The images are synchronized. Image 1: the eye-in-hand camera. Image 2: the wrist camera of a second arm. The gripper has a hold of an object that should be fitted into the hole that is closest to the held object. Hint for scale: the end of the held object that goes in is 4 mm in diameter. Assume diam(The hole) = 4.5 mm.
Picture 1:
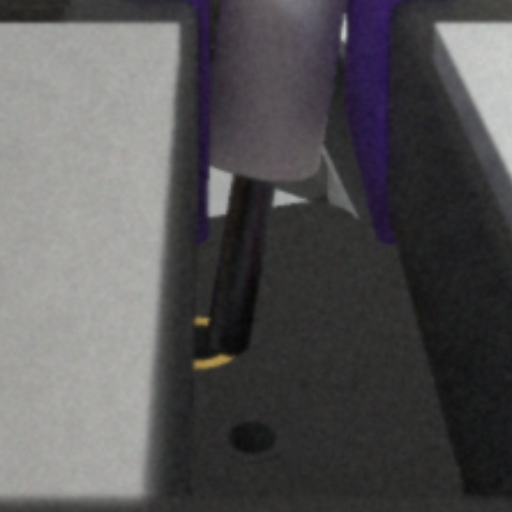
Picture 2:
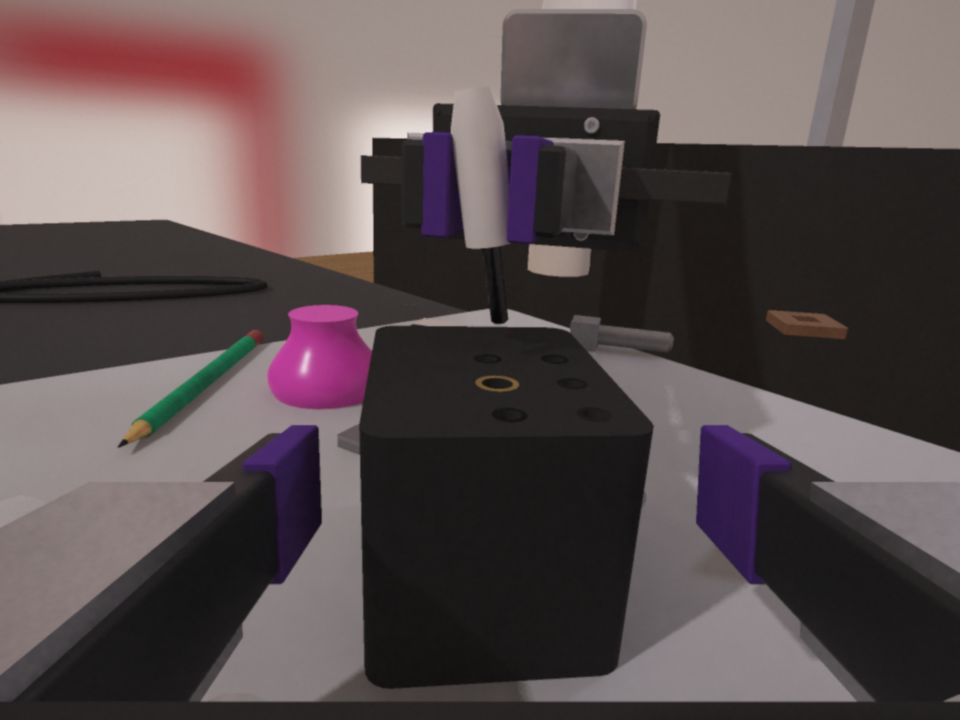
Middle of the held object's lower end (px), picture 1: [226, 348]
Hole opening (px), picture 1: [252, 438]
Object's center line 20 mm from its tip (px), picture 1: [262, 133]
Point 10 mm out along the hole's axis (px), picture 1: [252, 335]
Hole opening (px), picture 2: [487, 358]
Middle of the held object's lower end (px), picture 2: [500, 322]
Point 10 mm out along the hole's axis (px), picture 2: [489, 316]
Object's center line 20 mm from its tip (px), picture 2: [489, 234]
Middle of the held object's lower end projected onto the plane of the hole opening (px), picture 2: [497, 359]
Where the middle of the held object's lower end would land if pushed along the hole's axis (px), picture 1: [225, 439]
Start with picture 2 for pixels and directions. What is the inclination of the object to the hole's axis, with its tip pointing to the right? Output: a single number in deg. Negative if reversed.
10
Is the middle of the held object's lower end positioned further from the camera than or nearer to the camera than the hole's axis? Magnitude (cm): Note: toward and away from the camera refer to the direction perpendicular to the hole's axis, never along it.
0.02 cm nearer
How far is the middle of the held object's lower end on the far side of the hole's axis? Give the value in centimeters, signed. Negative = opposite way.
-0.02
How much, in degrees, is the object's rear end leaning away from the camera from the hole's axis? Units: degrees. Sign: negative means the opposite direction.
-1
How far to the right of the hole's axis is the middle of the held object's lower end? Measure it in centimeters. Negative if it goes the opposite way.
0.24
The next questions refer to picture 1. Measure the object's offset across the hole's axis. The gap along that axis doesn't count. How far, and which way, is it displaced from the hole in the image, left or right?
2.4 mm left
